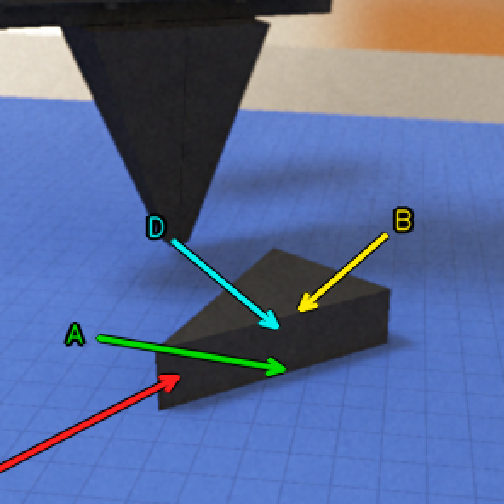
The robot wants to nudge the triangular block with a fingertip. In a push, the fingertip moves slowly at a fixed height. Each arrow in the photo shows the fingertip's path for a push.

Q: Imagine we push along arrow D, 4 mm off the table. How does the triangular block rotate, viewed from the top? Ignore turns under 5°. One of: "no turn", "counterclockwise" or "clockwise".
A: clockwise
